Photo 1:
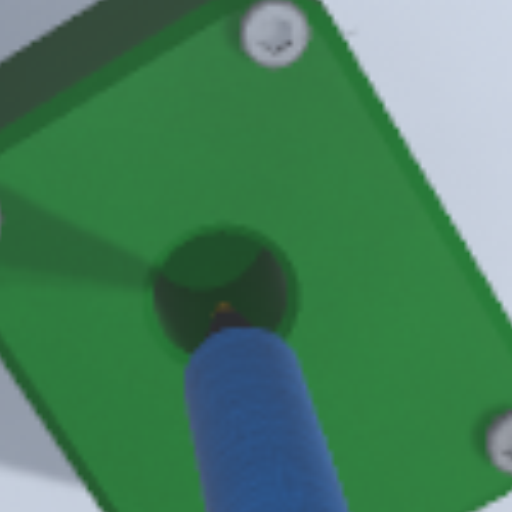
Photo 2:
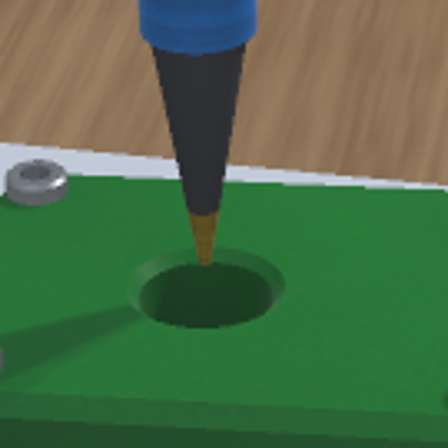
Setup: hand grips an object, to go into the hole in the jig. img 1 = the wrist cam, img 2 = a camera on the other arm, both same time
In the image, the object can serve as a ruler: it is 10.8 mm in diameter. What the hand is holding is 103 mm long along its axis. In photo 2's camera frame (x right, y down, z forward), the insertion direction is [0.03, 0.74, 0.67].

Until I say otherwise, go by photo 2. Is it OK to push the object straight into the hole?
Yes. It's lined up and straight, so slide it straight in.
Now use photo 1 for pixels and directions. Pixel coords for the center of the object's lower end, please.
(223, 307)
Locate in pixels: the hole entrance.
(220, 299)
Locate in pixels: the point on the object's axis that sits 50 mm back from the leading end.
(269, 485)
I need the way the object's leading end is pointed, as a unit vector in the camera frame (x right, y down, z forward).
[-0.01, -0.33, 0.94]
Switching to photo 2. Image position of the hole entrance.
(205, 286)
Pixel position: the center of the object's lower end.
(205, 262)
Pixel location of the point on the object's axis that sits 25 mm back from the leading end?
(197, 19)
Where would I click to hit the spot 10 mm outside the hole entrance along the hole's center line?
(203, 195)
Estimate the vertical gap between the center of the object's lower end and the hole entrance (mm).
2.7 mm
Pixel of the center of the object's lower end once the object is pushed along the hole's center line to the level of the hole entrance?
(205, 286)
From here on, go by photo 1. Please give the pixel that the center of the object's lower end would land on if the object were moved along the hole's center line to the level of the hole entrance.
(221, 299)
